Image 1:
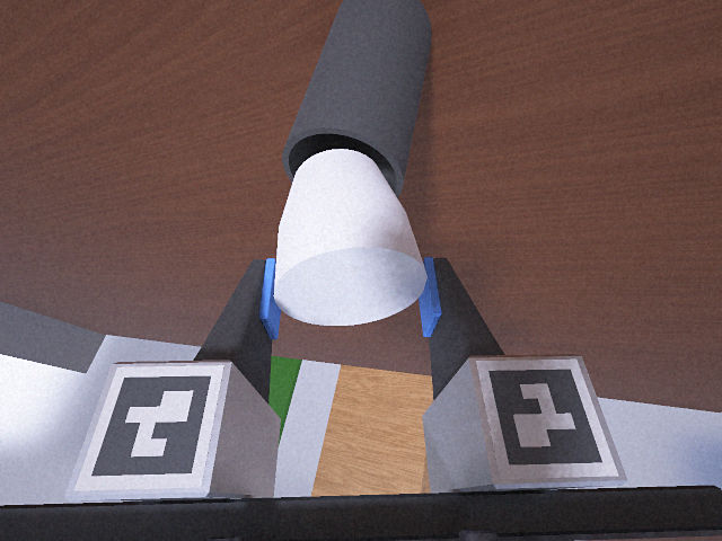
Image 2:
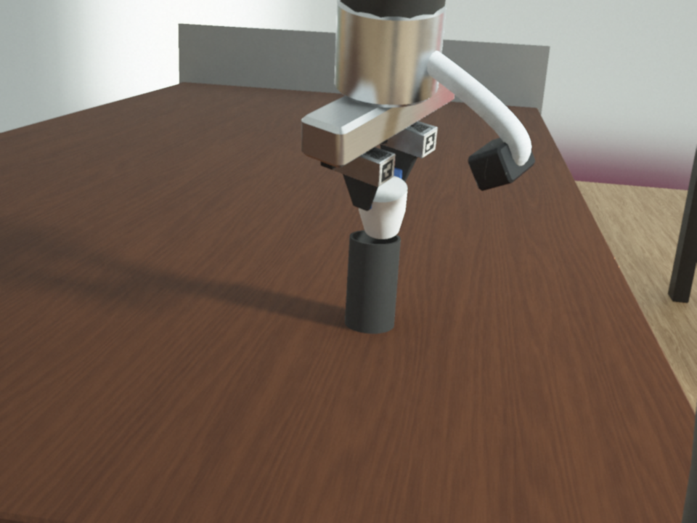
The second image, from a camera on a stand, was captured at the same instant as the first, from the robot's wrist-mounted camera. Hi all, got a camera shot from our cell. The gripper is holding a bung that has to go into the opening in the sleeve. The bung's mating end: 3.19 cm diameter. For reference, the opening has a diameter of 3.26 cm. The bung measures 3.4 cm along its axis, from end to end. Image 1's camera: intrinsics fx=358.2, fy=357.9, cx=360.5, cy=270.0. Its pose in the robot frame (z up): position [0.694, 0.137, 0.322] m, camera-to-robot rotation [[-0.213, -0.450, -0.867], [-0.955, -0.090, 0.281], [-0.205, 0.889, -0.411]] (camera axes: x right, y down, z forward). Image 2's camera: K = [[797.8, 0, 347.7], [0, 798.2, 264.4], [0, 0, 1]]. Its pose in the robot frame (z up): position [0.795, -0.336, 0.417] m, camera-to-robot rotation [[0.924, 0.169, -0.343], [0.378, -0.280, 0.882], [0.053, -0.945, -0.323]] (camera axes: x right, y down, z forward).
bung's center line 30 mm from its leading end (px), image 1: (350, 278)
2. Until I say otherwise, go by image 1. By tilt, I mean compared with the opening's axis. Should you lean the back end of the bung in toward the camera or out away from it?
away
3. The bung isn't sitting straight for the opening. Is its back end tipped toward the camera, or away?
Toward
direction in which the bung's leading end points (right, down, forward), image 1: [-0.13, -0.83, 0.54]
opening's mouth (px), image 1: (342, 176)
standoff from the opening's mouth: 7.7 mm
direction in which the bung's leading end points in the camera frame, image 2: [0.02, 0.78, 0.63]
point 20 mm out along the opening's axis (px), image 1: (325, 233)
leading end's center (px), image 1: (338, 185)
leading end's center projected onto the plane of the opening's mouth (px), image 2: (381, 239)
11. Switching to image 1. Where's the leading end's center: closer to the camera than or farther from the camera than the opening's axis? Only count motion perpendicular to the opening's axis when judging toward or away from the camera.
closer
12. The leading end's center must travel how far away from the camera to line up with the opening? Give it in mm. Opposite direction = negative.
5.6
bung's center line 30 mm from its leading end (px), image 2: (382, 192)
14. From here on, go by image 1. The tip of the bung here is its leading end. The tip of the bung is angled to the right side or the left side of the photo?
It is angled to the left side.
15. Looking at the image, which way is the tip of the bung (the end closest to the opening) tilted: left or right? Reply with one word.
left
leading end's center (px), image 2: (381, 228)
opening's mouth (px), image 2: (375, 237)
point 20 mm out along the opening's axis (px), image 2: (376, 209)
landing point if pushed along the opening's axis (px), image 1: (344, 164)
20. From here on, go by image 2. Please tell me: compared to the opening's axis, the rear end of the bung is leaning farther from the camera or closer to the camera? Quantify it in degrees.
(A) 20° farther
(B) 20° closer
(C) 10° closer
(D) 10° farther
B
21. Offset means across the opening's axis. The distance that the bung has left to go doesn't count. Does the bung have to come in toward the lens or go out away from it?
out
